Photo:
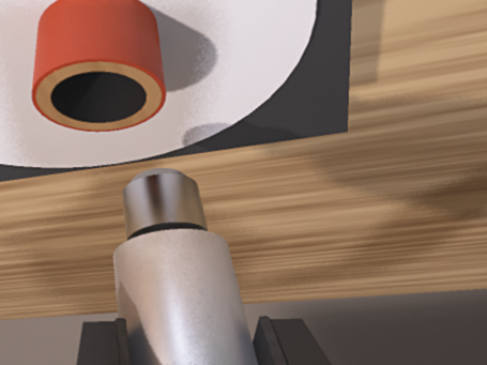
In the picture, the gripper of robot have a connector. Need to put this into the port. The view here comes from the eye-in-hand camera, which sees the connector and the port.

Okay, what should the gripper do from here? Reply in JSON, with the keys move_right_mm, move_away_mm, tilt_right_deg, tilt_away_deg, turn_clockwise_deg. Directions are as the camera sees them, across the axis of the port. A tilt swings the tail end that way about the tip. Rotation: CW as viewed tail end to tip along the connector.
{"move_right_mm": -10.2, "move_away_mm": -30.4, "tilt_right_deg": -4, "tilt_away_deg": 2, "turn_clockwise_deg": 0}

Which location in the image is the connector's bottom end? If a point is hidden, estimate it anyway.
(158, 180)

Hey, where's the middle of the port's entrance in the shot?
(98, 98)

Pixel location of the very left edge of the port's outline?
(50, 100)

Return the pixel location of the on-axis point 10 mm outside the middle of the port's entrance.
(99, 154)

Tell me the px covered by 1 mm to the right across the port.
5.8

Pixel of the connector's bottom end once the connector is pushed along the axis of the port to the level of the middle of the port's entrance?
(157, 173)

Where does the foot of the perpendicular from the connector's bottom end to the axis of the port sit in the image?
(98, 106)

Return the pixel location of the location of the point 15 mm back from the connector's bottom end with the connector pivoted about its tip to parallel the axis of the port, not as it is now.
(165, 259)
